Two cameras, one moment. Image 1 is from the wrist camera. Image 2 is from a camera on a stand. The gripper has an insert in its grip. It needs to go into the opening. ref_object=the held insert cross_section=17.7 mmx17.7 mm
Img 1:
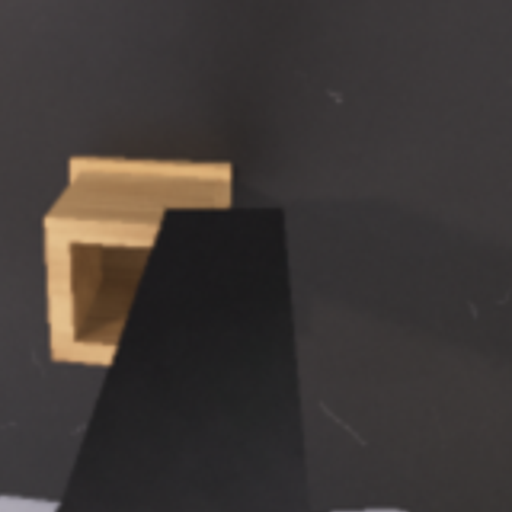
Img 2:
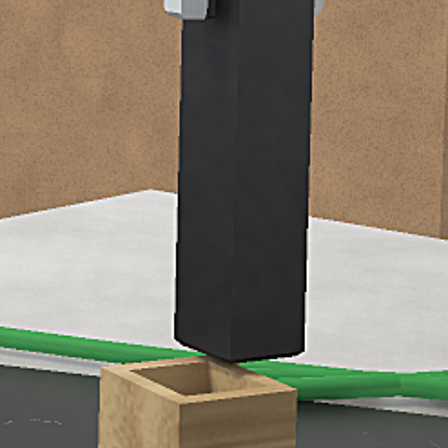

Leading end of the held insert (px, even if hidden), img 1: (225, 259)
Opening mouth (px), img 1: (127, 297)
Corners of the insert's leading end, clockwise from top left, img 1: (174, 212), (275, 212), (275, 303), (176, 302)
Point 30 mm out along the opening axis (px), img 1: (92, 393)
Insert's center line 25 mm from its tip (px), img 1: (217, 331)
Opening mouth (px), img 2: (197, 378)
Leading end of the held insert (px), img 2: (238, 350)
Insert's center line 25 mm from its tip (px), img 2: (241, 223)
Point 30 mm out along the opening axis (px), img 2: (202, 220)
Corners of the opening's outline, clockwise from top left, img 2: (128, 370), (208, 361), (267, 386), (184, 396)
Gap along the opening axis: 1.6 mm
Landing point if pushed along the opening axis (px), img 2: (238, 359)
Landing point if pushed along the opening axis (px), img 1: (225, 255)
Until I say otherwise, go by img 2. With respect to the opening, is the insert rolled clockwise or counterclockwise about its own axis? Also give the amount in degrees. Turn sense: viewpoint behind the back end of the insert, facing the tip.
1 degree counterclockwise
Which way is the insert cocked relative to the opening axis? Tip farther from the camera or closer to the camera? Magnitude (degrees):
1 degree closer
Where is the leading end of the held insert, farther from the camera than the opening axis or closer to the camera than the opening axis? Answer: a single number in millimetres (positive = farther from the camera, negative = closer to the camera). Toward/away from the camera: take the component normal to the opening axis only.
16.0
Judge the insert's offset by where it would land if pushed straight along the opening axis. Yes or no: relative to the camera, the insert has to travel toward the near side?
Yes
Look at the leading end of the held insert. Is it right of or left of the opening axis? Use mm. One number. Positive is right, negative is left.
7.5
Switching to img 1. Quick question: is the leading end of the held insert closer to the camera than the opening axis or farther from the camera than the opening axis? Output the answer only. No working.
Closer
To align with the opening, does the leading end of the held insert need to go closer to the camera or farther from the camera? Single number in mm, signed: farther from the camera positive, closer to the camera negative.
11.6
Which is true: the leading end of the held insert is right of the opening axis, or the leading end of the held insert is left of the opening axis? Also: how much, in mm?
13.3 mm right
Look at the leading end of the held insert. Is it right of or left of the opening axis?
Right
